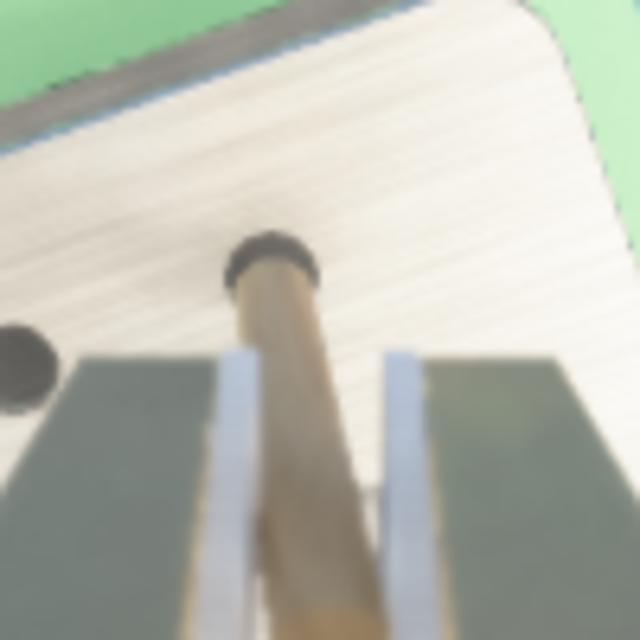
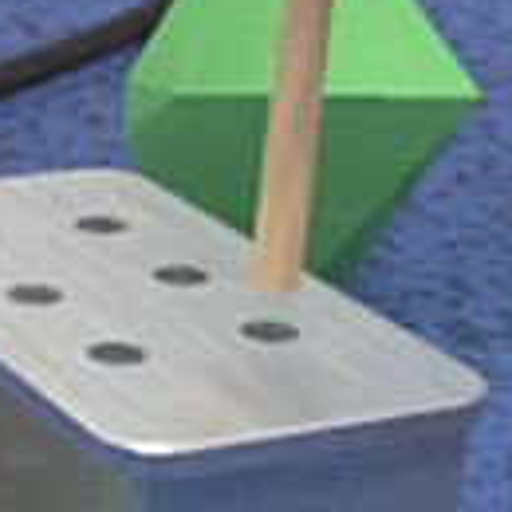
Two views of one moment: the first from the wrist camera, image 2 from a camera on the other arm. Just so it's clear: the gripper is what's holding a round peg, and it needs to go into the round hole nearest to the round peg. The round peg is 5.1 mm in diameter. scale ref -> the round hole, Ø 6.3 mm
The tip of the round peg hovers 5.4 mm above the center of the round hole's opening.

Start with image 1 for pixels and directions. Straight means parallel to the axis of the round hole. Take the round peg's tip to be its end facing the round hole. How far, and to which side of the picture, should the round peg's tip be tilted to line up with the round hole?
3° to the right
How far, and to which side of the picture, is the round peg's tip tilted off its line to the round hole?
3° to the left
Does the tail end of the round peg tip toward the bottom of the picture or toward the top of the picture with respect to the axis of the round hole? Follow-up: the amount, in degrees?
0°
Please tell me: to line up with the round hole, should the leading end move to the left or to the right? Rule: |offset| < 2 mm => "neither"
neither
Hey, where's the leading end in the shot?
(273, 297)
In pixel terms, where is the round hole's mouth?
(271, 278)
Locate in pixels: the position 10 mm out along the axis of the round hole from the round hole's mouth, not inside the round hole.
(269, 314)
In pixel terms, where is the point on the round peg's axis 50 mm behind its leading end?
(315, 554)
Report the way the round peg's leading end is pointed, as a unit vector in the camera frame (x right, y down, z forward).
[-0.07, -0.18, 0.98]
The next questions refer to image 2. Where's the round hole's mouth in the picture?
(269, 331)
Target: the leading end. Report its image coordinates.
(275, 284)
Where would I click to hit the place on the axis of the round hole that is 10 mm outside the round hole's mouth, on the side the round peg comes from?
(278, 240)
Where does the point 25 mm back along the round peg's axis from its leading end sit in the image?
(302, 51)
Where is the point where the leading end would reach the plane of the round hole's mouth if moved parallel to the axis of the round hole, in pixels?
(270, 332)
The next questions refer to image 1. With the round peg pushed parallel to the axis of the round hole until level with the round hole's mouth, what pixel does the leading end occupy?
(274, 278)
